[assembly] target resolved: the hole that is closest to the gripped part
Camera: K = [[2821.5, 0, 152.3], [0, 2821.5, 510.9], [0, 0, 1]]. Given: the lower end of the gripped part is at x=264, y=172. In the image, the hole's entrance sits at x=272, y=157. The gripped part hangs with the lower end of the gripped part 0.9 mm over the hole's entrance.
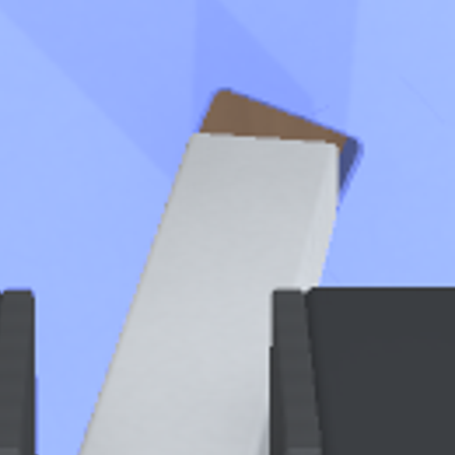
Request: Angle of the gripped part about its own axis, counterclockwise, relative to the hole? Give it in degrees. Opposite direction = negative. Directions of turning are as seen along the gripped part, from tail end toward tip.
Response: 21
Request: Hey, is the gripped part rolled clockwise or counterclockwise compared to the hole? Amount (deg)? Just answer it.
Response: counterclockwise, 21 degrees
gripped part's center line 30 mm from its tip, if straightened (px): x=255, y=400
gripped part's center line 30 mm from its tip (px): x=184, y=438
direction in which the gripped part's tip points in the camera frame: [0.18, -0.58, 0.80]
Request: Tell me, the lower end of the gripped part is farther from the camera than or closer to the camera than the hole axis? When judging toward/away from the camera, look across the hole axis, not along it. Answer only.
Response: farther
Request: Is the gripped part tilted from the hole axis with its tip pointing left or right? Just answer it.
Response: right
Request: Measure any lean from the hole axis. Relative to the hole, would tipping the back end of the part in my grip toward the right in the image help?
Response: Yes
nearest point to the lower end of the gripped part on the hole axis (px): x=272, y=162
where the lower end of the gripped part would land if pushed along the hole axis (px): x=264, y=166
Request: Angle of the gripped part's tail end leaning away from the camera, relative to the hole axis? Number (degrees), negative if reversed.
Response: 5
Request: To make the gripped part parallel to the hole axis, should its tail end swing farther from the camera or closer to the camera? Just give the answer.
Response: closer
